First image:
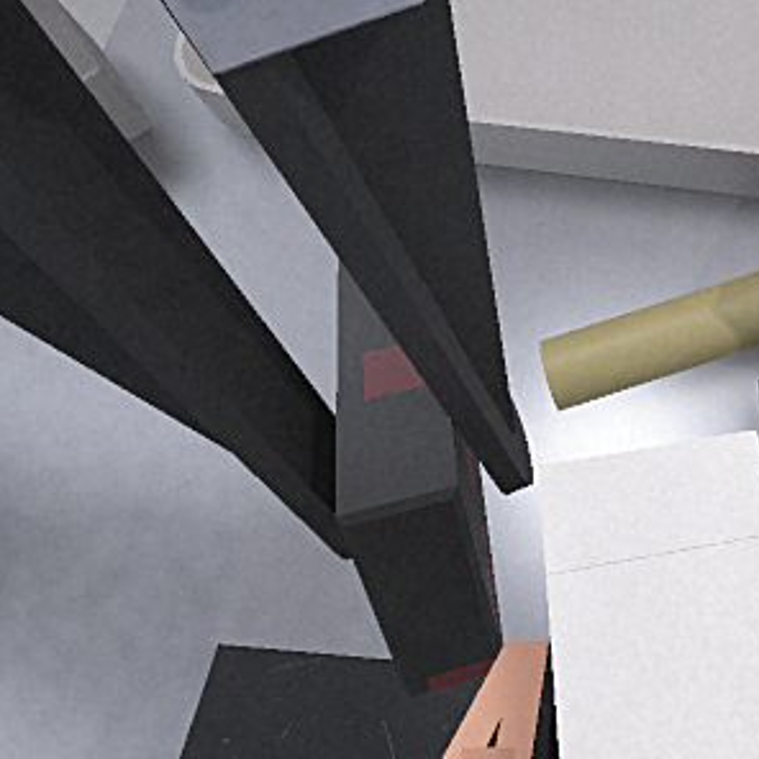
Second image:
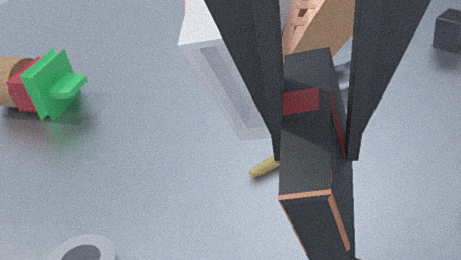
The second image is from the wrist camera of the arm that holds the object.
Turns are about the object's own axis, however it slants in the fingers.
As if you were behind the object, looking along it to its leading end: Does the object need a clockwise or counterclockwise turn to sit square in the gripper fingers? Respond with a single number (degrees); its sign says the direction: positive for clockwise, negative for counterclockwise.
12

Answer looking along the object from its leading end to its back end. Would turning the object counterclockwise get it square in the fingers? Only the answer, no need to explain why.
Yes
